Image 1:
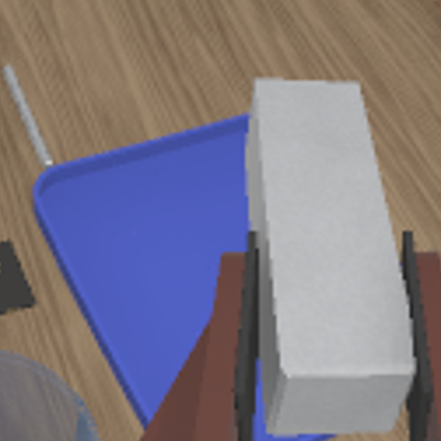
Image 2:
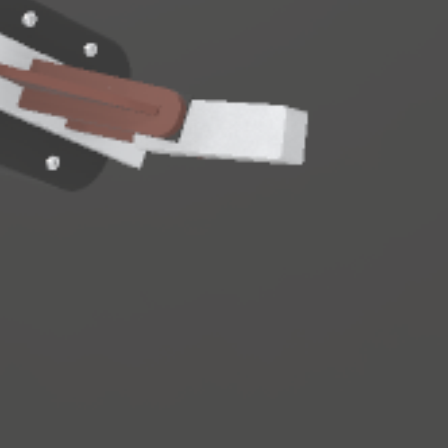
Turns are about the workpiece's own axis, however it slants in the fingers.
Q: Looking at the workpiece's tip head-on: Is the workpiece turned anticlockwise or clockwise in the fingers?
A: anticlockwise
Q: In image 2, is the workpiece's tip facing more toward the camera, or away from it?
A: toward
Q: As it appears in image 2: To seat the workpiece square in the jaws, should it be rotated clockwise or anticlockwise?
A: clockwise
